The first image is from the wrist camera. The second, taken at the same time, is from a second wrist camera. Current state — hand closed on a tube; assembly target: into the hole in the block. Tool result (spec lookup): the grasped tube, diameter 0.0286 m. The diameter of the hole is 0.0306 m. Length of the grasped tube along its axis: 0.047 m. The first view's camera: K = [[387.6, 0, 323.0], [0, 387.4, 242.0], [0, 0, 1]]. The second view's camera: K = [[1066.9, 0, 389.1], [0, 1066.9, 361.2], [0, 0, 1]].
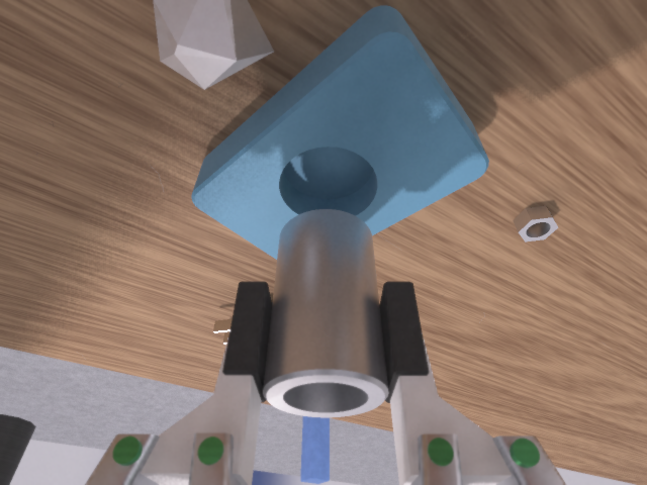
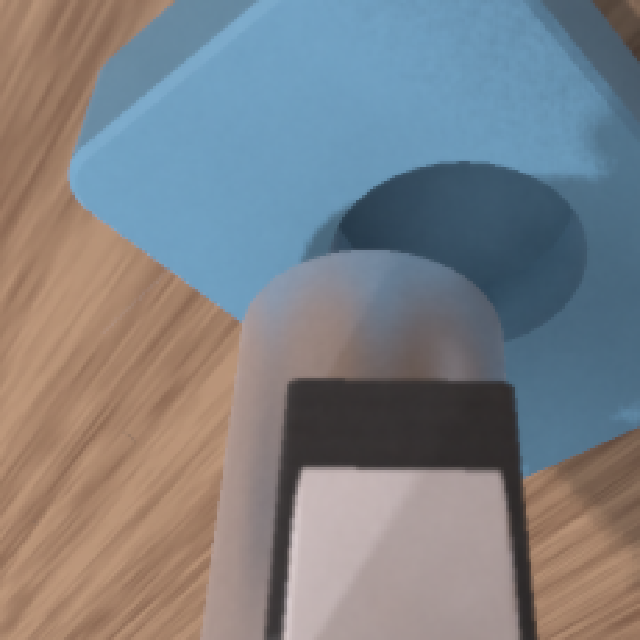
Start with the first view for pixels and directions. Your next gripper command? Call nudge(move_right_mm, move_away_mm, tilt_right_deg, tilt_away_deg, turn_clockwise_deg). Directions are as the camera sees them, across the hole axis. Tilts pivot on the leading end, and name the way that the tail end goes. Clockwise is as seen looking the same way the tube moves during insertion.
nudge(0.7, -10.0, 0, 0, 0)
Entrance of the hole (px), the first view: (328, 188)
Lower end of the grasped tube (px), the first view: (325, 242)
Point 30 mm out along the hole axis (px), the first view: (328, 264)
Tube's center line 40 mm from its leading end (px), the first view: (325, 368)
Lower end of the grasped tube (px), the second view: (371, 346)
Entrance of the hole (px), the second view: (457, 264)
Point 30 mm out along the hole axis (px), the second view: (468, 471)
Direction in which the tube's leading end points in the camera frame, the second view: [0.01, -0.75, 0.66]
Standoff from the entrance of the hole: 13.8 mm
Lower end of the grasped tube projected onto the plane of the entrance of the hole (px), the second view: (373, 259)
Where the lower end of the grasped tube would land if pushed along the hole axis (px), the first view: (325, 211)
